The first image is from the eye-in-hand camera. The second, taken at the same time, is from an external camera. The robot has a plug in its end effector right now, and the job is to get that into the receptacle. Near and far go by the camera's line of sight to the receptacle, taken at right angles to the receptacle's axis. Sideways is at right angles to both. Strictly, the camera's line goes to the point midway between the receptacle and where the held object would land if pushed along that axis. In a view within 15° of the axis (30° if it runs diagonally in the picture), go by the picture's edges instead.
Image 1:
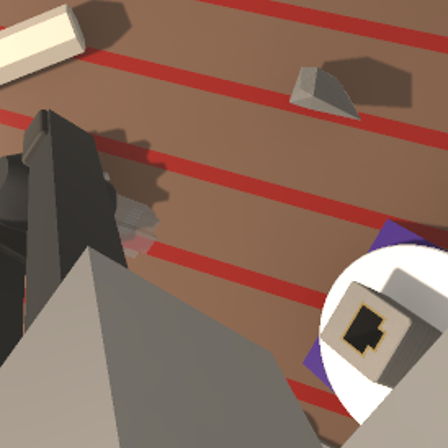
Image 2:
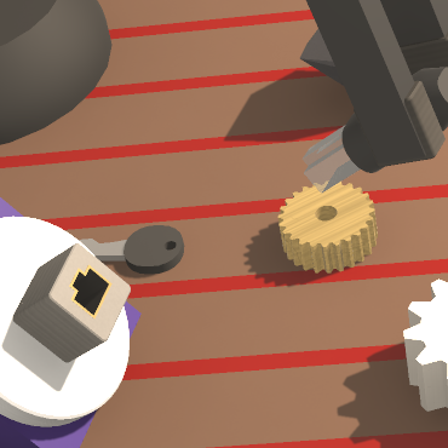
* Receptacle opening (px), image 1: (362, 329)
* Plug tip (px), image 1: (142, 232)
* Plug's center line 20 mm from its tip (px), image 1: (78, 209)
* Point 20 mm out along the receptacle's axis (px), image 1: (323, 312)
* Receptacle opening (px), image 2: (91, 291)
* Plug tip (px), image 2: (320, 170)
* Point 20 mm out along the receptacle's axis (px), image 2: (134, 265)
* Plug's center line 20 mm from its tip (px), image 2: (378, 133)
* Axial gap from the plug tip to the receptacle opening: 90.2 mm
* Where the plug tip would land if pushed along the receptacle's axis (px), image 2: (101, 301)
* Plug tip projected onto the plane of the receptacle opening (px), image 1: (353, 319)
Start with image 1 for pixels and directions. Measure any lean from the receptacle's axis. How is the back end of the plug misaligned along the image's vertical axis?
Tilted down
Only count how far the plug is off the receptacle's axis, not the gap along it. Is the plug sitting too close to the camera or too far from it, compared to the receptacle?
Too far
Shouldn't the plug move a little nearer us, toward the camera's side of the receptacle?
Yes
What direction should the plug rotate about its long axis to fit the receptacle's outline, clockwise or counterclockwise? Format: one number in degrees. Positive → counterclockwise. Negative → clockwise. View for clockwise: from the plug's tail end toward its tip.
9
